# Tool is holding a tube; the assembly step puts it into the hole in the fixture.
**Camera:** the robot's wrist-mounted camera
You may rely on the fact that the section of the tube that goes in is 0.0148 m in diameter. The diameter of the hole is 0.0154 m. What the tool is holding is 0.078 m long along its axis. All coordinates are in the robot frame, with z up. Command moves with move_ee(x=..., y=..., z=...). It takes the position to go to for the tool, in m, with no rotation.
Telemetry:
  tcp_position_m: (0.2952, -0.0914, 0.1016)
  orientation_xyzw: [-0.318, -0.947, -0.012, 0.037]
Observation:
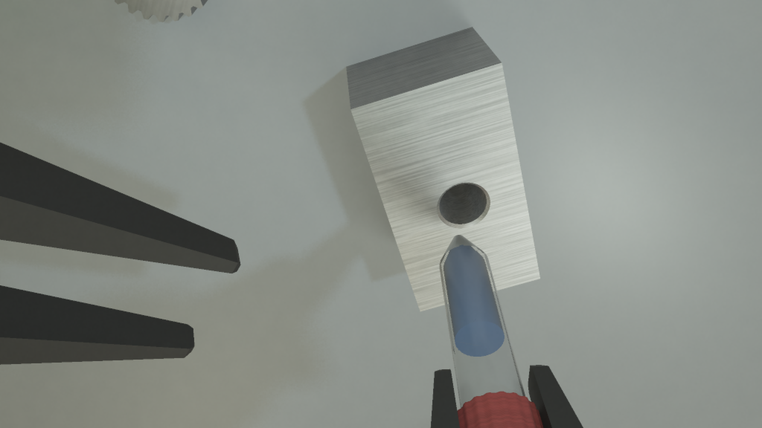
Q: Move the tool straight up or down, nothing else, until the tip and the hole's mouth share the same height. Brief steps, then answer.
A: Now at (0.2952, -0.0914, 0.1016)
Move by (0.0000, 0.0000, -0.0068)
x: 0.2952 + 0.0000 = 0.2952
y: -0.0914 + 0.0000 = -0.0914
z: 0.1016 - 0.0068 = 0.0948
=> move_ee(x=0.2952, y=-0.0914, z=0.0948)
